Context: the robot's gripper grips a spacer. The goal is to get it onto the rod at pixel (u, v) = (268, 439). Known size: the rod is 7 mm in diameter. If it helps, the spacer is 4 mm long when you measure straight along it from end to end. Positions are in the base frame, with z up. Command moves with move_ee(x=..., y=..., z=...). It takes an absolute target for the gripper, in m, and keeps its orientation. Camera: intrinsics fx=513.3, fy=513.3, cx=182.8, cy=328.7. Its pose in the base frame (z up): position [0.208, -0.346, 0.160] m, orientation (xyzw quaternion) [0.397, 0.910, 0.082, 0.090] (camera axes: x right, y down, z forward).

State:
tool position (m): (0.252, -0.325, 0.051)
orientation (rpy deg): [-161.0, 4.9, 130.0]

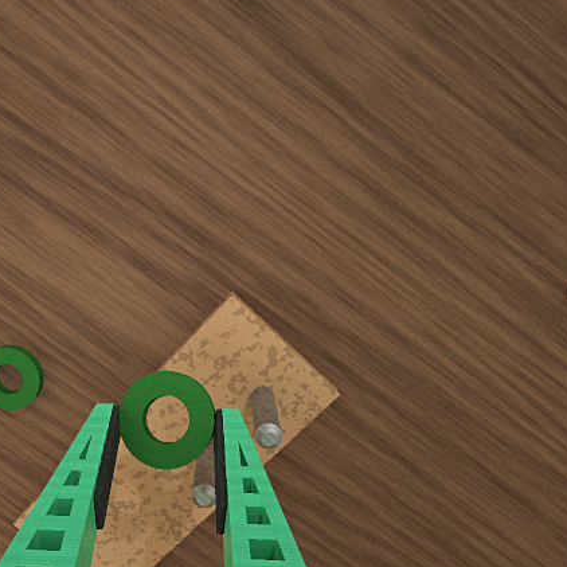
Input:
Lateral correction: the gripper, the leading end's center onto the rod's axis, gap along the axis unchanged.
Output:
move_ee(x=0.243, y=-0.302, z=0.051)
